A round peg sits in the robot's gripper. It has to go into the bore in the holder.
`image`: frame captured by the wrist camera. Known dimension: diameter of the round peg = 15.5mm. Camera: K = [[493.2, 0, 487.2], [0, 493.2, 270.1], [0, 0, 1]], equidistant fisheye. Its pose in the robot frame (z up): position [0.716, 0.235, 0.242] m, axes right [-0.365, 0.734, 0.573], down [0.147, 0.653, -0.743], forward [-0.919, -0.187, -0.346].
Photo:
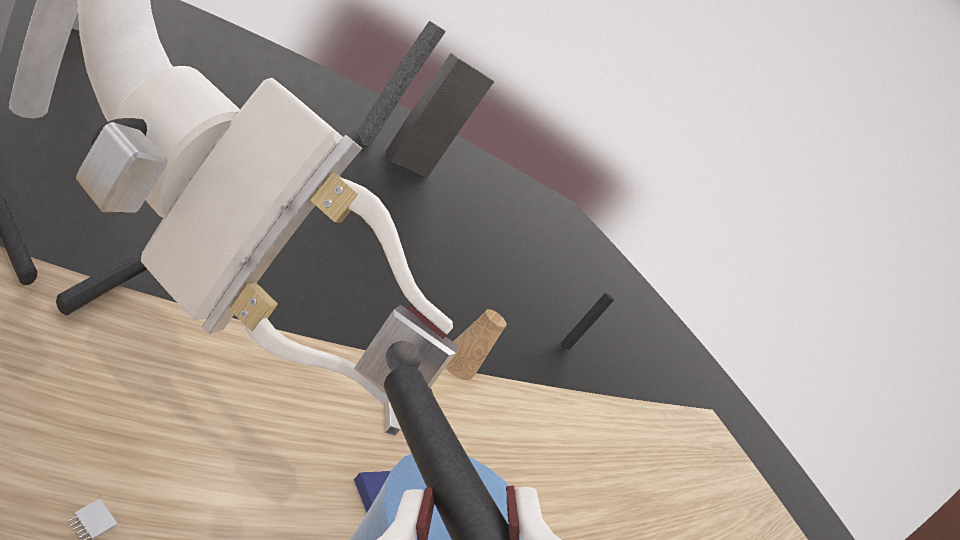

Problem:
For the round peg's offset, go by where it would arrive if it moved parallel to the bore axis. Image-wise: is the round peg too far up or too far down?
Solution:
Too far down
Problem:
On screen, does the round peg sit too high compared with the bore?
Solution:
No
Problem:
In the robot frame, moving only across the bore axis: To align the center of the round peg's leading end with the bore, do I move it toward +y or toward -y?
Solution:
-y
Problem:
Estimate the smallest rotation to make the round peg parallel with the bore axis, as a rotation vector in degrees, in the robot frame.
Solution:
[10, 0, -30]
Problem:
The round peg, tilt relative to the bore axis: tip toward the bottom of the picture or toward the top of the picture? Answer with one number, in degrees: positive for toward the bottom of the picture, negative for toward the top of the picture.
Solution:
-20.3
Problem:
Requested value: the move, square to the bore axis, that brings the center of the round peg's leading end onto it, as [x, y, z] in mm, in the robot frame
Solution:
[1.7, -4.5, -1.7]
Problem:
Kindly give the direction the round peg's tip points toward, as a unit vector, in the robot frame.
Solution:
[-0.67, -0.70, -0.24]
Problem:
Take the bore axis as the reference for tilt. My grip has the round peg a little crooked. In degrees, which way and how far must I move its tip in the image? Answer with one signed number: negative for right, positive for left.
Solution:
-23.4°
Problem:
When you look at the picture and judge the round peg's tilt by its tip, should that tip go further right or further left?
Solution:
The tip should go further right.
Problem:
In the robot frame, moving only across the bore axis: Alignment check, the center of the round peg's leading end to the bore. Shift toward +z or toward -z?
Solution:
-z
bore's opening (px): (403, 358)
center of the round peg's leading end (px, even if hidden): (402, 380)
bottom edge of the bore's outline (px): (403, 375)
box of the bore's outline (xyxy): [385, 340, 420, 375]
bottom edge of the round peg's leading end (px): (401, 392)
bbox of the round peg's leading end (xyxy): [387, 367, 416, 392]
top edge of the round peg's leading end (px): (403, 367)
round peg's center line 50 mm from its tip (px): (447, 471)
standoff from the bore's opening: 31.5 mm
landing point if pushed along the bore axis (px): (413, 361)
